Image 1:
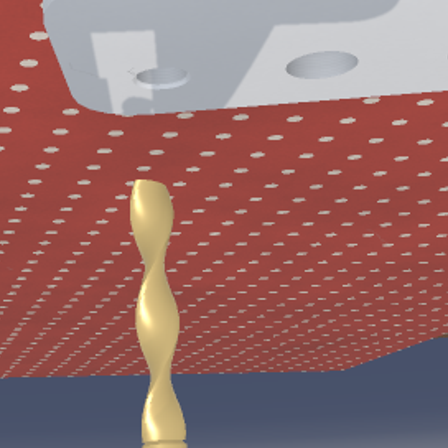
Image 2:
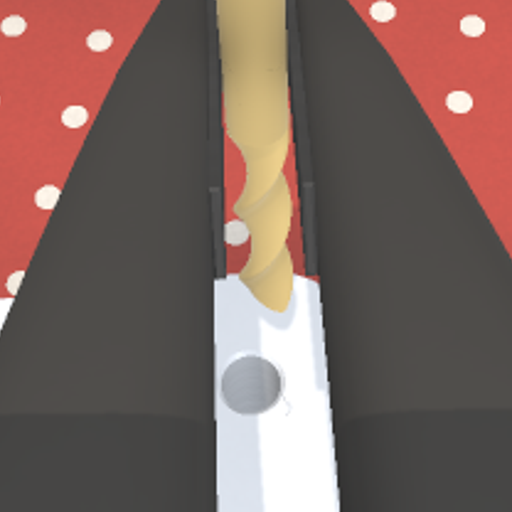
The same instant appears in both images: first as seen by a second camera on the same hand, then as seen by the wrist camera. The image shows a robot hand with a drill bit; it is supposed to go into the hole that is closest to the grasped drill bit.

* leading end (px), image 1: [150, 184]
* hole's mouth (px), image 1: [161, 78]
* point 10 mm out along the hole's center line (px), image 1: [166, 158]
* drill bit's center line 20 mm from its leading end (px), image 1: [158, 343]
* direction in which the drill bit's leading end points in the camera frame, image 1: [-0.05, -0.99, 0.09]
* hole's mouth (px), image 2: [251, 382]
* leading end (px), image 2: [266, 292]
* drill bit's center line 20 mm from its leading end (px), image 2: [261, 192]
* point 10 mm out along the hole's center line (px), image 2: [247, 340]
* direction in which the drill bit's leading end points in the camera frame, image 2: [0.05, 0.64, 0.77]
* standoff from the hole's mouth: 12 mm
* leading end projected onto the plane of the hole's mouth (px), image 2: [269, 344]
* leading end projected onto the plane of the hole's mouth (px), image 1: [145, 91]
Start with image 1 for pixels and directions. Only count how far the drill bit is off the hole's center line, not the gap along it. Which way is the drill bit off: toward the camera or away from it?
Away from the camera, 4 mm.
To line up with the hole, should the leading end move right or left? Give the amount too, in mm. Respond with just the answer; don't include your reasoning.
2 mm right
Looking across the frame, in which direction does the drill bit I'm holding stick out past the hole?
To the left.
